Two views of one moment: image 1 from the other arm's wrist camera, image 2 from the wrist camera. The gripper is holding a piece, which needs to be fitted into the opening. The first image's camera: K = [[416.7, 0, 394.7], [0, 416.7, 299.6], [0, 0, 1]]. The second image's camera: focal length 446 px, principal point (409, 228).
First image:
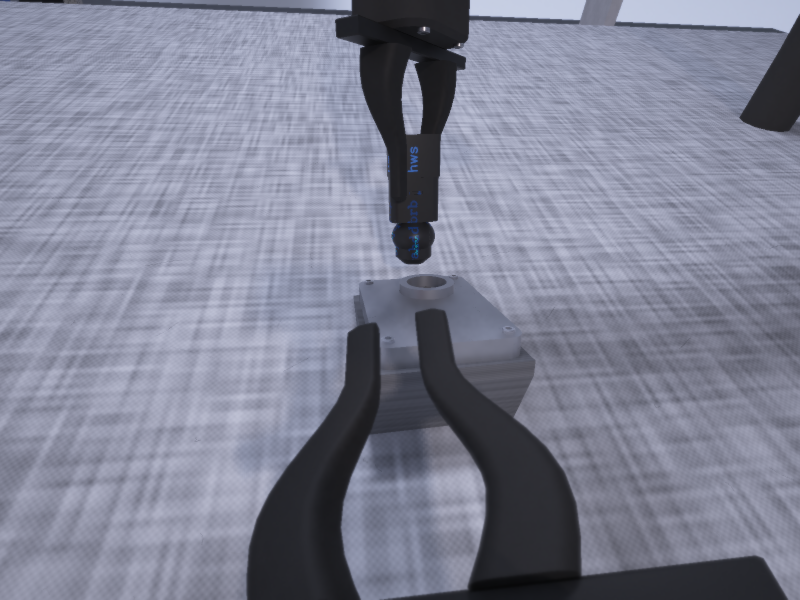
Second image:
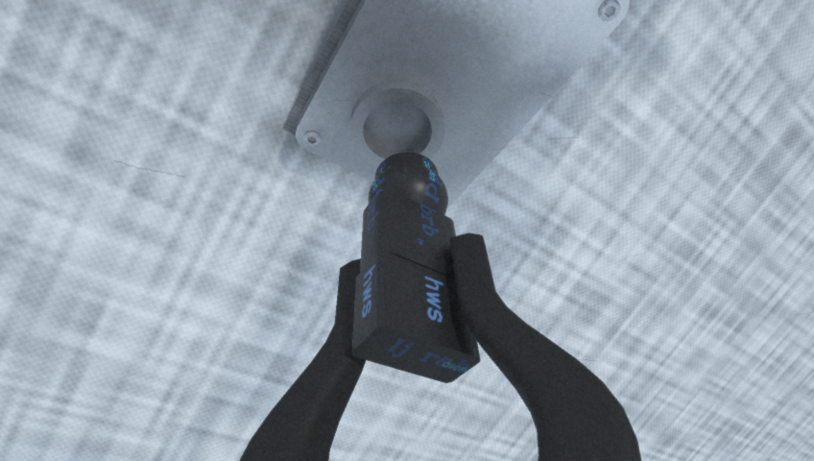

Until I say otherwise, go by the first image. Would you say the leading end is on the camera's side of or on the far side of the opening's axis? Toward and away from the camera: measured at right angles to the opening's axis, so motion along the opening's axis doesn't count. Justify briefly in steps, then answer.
The first image: leading end at (413, 261), opening at (426, 281)
The second image: leading end at (406, 171), opening at (397, 132)
Let g be the gap along the axis, d the offset away from the first image's camera, and s the offset to the right in the first image
s ≈ -7.0 mm
In the first image it looks 10.3 mm out along the axis: 0.95 g + 0.3 d = 10.3
In the second image it looks 2.5 mm across the axis (right is positive): -0.71 d - 0.71 s = 2.5
Solving: g = 9.7 mm, d = 3.5 mm
So: far side
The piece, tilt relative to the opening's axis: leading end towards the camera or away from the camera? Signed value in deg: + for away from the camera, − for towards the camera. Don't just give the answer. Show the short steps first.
If it were straight, the piece would be seen about 75° from end-on
It's seen about 74° from end-on
Its back end leans 75 - 74 = 1° towards the camera, so its leading end points away from the camera
So: +1
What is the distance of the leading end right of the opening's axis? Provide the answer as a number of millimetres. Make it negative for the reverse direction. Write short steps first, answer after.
Leading end at (413, 261), opening at (426, 281)
Gap along the axis ≈ 9.7 mm
Pushed straight in, it lands at (413, 279)
Its miss has a component of 13.2 px left
Scale that way ≈ 1.9 px/mm
Offset = 13.2 / 1.9 = 6.9 mm
So: -6.9
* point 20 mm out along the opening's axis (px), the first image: (427, 243)
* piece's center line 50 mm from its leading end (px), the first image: (413, 161)
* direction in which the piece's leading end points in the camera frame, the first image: [0.02, 0.93, 0.36]
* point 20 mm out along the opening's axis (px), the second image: (398, 172)
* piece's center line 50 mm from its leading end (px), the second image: (414, 308)
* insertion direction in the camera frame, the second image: [-0.03, -0.70, 0.72]
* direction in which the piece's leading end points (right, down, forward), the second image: [-0.04, -0.69, 0.72]
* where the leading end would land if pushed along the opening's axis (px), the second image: (405, 152)
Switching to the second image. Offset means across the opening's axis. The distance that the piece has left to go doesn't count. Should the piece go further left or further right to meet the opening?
left
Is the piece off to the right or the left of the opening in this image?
The right
